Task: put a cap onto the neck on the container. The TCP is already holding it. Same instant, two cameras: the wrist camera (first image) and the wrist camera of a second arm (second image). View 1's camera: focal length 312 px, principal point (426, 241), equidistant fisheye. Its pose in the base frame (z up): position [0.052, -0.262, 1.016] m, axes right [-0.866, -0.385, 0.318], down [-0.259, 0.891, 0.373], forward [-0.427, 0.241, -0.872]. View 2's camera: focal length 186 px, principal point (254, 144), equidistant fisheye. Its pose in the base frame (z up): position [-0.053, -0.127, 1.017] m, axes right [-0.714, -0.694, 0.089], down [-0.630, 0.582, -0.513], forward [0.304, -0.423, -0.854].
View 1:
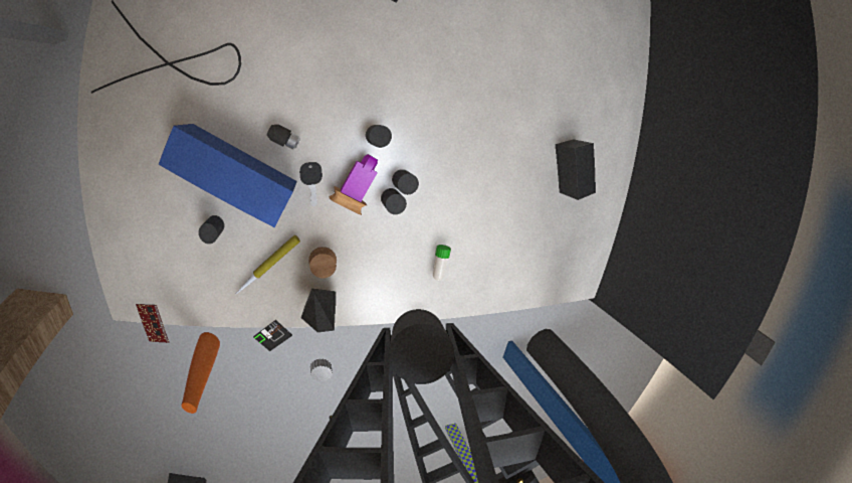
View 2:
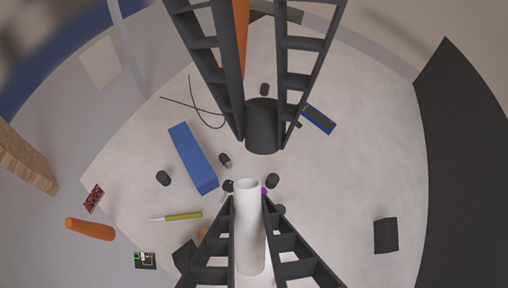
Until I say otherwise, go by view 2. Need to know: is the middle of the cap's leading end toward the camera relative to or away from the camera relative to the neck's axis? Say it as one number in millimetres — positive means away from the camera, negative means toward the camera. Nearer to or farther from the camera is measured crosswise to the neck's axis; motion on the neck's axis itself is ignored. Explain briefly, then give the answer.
Leading end at (262, 145), neck at (247, 183)
Gap along the axis ≈ 23.7 mm
Pushed straight on, it lands at (262, 176)
Its miss has a component of 6.3 px away from the camera
Scale that way ≈ 0.58 px/mm
Offset = 6.3 / 0.58 = 10.9 mm
So: +10.9
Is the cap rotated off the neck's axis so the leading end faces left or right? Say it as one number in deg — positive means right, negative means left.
-2
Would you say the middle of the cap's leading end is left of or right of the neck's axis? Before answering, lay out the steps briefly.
Leading end at (262, 145), neck at (247, 183)
Gap along the axis ≈ 23.7 mm
Pushed straight on, it lands at (262, 176)
Its miss has a component of 15.6 px right
Scale that way ≈ 1.4 px/mm
Offset = 15.6 / 1.4 = 11.1 mm
So: right
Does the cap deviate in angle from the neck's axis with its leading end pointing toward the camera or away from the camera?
away
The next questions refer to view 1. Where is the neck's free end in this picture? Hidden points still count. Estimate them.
(412, 360)
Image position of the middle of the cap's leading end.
(418, 334)
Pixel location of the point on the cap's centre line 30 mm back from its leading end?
(421, 354)
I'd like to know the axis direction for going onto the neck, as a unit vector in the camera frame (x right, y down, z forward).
[0.08, 0.29, 0.95]
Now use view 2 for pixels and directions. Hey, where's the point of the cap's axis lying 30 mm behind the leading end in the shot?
(264, 104)
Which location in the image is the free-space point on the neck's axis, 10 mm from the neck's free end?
(246, 169)
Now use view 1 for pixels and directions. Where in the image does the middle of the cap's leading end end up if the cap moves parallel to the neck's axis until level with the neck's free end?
(422, 334)
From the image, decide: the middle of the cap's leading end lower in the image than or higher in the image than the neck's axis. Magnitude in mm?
higher, 14.5 mm
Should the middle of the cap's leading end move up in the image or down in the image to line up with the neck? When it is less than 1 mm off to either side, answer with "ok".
down
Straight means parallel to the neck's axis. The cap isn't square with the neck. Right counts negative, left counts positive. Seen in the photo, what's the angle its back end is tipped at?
-9°
